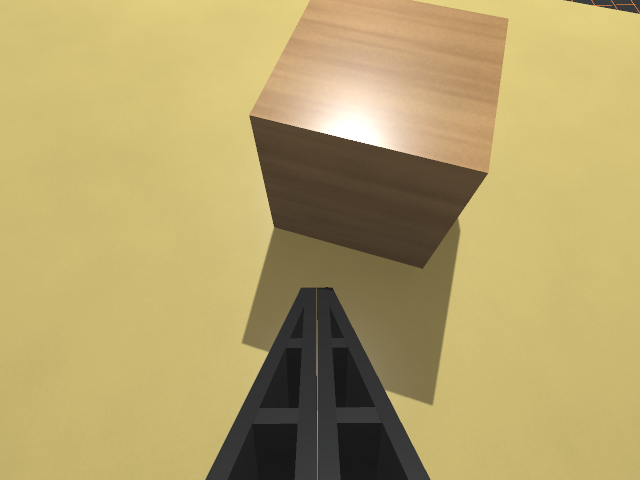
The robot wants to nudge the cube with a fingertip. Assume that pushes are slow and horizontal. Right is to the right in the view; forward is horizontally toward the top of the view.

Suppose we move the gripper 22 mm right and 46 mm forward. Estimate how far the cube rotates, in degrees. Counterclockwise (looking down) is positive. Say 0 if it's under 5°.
18

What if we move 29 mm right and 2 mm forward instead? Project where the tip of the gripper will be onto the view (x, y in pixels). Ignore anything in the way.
[419, 305]

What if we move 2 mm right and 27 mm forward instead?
[322, 226]

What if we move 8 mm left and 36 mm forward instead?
[291, 200]

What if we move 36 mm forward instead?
[317, 201]

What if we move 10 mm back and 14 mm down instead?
[316, 356]
